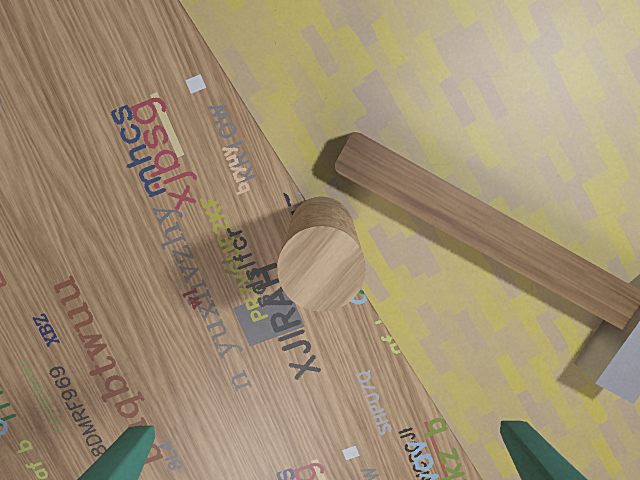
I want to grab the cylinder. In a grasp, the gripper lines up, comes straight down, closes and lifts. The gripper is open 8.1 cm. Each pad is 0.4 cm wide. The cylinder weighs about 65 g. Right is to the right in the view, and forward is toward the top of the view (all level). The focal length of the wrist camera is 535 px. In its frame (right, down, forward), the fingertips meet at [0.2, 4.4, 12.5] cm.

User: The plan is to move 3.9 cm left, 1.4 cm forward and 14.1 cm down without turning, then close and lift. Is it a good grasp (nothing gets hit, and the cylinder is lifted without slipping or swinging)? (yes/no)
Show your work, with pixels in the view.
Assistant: Open fingertips: [161, 242] and [327, 239]
Their height above the table: 6.4 cm
Way in: a finger hits the cylinder at [338, 251].
Answer: no

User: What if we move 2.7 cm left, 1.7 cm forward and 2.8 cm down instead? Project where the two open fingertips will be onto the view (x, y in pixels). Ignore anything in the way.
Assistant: [84, 319] and [373, 314]

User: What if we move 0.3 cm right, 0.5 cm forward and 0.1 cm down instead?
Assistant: [168, 411] and [514, 406]

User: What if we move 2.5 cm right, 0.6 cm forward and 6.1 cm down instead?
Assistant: [280, 316] and [517, 313]

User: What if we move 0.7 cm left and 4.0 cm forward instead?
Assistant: [109, 266] and [479, 260]

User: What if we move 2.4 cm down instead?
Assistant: [181, 383] and [472, 379]

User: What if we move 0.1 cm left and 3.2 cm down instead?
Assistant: [184, 370] and [460, 366]

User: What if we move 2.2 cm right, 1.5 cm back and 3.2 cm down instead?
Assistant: [265, 417] and [536, 413]
